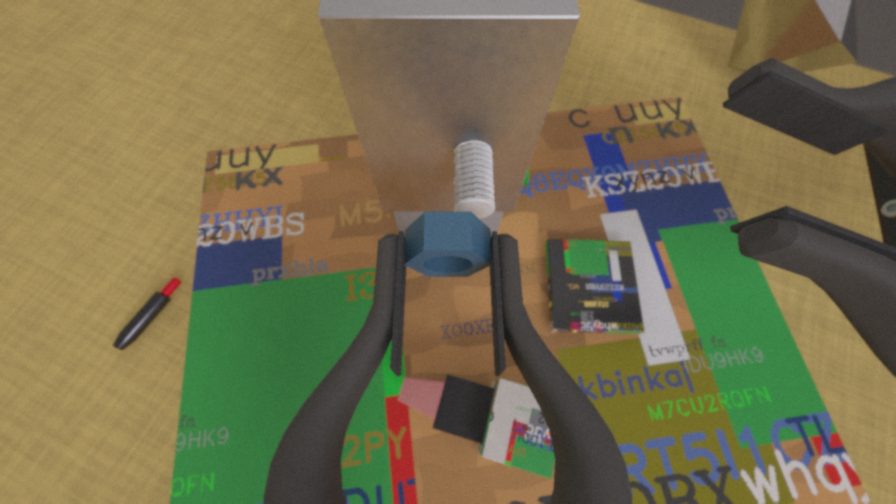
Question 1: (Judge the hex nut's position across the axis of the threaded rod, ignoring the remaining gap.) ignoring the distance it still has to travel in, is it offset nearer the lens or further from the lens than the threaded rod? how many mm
nearer the lens, 6.7 mm
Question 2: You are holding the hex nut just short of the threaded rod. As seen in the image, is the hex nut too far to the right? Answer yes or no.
No
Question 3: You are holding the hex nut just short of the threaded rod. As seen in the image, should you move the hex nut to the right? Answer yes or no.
Yes
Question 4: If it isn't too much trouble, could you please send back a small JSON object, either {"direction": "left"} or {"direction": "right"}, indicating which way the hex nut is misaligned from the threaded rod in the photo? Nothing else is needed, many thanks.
{"direction": "left"}
